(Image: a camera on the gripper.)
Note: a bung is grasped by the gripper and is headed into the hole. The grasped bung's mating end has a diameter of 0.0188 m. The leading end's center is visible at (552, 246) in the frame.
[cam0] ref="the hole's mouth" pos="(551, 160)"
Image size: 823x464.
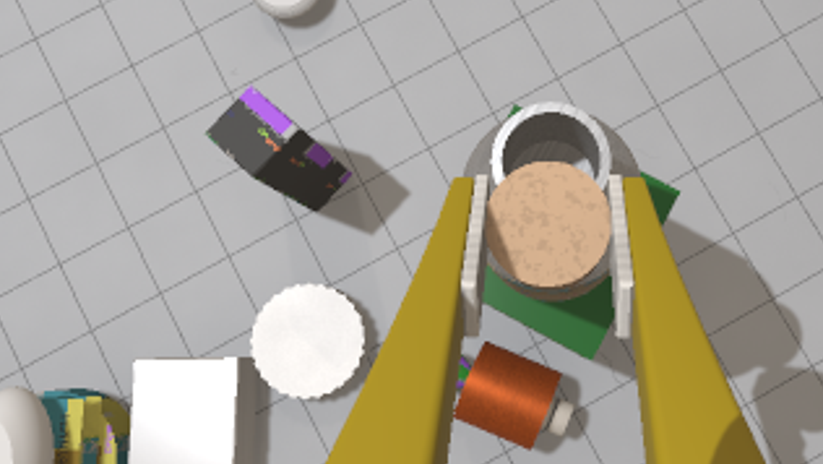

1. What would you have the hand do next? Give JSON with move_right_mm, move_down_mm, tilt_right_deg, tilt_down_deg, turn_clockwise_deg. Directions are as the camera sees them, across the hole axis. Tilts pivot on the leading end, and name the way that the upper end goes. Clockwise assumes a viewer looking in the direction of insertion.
{"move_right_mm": -0.3, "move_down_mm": -17.6, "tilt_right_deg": 1, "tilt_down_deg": 2, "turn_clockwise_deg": 0}
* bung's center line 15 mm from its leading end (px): (550, 234)
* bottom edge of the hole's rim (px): (551, 209)
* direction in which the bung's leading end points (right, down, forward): [0.02, 0.19, 0.98]
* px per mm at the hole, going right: 5.1
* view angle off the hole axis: 11°
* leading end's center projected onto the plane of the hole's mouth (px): (552, 250)
